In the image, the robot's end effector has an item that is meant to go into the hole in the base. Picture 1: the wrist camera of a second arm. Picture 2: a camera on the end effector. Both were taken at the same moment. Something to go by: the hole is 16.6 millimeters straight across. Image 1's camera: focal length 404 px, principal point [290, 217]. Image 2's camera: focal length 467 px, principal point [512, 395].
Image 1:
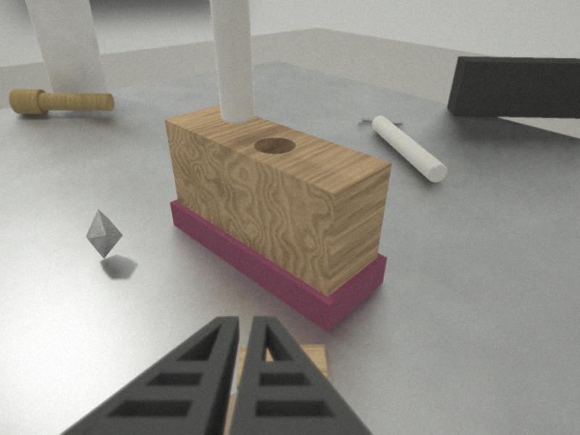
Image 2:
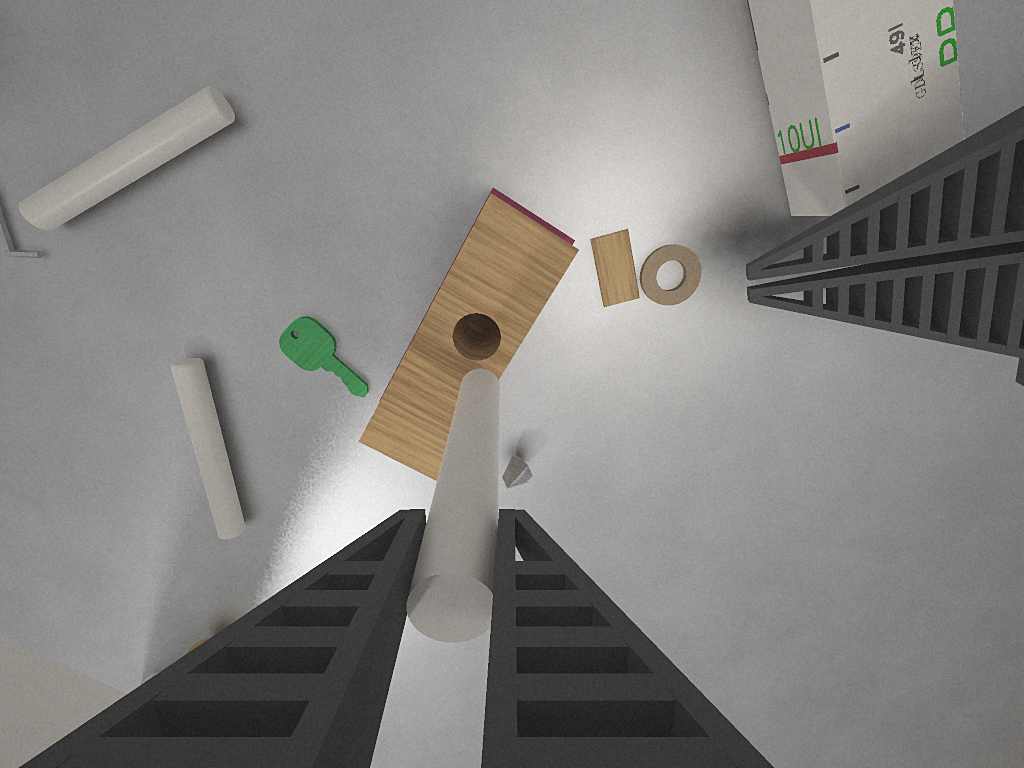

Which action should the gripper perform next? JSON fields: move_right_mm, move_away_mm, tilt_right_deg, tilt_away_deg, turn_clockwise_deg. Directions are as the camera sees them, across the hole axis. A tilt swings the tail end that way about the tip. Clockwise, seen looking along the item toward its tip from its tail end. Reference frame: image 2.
{"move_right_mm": -5.1, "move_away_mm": -13.3, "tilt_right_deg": -1, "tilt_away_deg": 0, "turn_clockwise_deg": 0}
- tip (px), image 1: [238, 118]
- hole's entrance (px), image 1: [274, 145]
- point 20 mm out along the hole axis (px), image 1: [274, 94]
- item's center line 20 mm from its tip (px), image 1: [234, 64]
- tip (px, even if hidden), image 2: [480, 386]
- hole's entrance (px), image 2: [476, 337]
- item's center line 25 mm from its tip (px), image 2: [476, 415]
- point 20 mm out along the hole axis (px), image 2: [472, 352]
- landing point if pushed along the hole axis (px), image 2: [482, 376]
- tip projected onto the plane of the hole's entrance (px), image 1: [239, 143]
